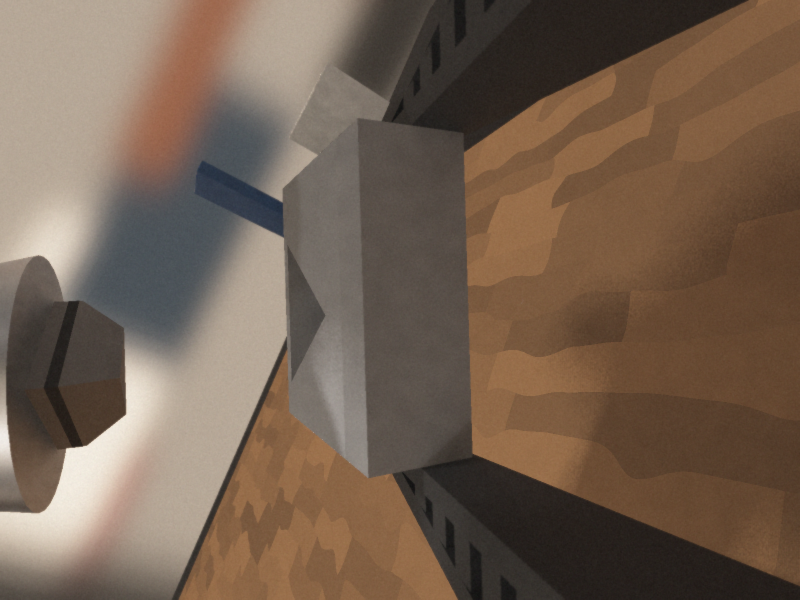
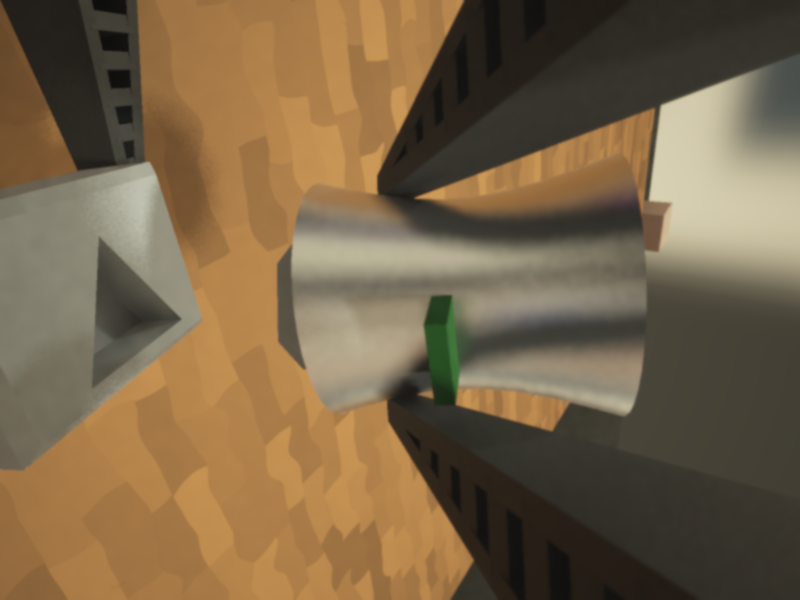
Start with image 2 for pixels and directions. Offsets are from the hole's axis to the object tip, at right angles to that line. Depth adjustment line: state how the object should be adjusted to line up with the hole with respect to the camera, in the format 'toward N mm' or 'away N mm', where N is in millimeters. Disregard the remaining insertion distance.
toward 8.3 mm
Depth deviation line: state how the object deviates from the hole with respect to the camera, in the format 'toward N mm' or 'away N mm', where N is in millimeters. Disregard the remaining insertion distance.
away 8.3 mm
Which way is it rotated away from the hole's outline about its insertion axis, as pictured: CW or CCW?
CCW
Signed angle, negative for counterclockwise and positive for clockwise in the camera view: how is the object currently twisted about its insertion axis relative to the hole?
-2°
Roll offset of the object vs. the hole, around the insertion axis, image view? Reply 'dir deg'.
ccw 2
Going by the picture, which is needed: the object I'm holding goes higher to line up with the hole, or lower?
lower
